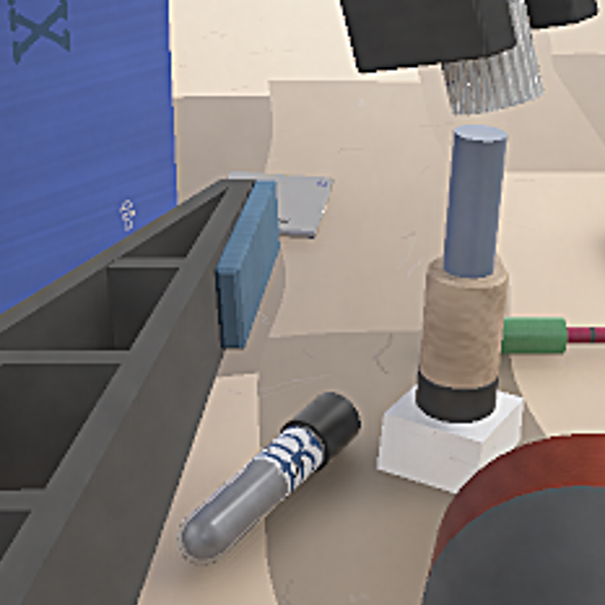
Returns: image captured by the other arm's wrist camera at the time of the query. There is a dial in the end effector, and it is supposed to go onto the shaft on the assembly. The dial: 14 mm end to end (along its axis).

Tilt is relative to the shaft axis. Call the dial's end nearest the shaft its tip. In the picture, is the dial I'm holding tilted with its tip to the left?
No

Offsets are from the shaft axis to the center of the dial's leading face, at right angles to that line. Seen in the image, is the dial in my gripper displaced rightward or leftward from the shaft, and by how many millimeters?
Rightward, 2 mm

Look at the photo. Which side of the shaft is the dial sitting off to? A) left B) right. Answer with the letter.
B

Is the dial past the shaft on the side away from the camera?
No

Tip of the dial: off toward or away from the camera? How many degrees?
Toward, 6.3°

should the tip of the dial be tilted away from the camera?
yes

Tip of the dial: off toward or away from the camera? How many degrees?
Toward, 6.3°
